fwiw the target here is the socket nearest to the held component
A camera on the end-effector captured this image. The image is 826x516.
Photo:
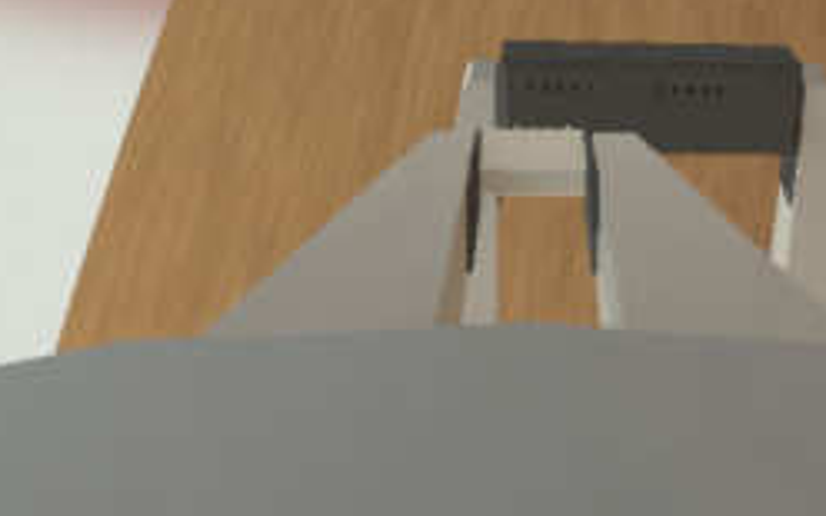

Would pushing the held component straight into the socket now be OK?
Not yet. Shift the held component 4.3 mm to the right and 1.6 mm toward the bottom of the picture. Then push it straight in.
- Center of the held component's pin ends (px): (533, 128)
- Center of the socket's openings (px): (561, 88)
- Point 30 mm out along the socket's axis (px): (563, 140)
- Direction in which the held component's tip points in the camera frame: [0.00, -0.27, 0.96]
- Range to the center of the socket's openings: 20.6 cm
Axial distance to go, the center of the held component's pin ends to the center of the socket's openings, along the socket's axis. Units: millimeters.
Unclear from nearly end-on: probably 13 to 35 mm. A look from the side would settle it.
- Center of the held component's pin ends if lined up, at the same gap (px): (562, 139)
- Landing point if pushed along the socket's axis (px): (536, 79)
